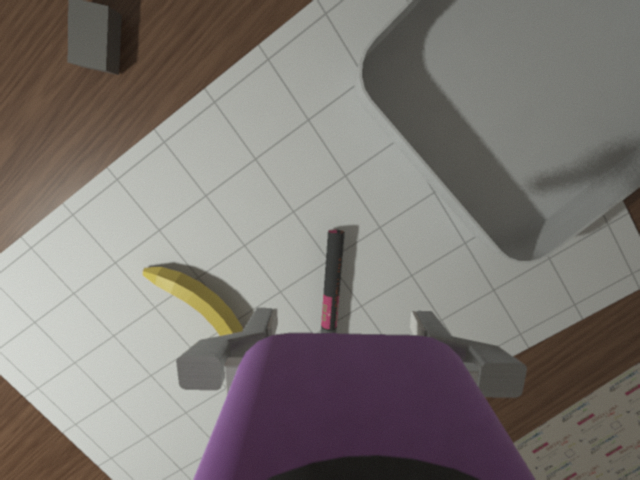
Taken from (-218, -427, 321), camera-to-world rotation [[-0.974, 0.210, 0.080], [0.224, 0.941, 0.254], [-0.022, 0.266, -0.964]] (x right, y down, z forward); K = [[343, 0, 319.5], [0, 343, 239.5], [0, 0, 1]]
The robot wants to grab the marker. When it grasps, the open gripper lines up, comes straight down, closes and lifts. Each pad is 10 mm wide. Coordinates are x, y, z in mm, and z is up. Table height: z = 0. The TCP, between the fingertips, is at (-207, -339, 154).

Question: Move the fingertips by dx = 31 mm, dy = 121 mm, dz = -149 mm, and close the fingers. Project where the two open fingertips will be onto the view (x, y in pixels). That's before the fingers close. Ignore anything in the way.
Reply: (298, 355) and (366, 356)

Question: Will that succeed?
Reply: Yes

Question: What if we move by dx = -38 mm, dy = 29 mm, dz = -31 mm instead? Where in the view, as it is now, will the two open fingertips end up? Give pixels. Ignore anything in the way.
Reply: (353, 322) and (465, 324)

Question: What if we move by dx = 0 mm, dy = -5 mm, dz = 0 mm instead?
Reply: (275, 308) and (409, 311)

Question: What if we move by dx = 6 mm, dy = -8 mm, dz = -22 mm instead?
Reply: (269, 288) and (389, 290)

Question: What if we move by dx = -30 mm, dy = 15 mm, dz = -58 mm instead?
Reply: (335, 286) and (437, 288)
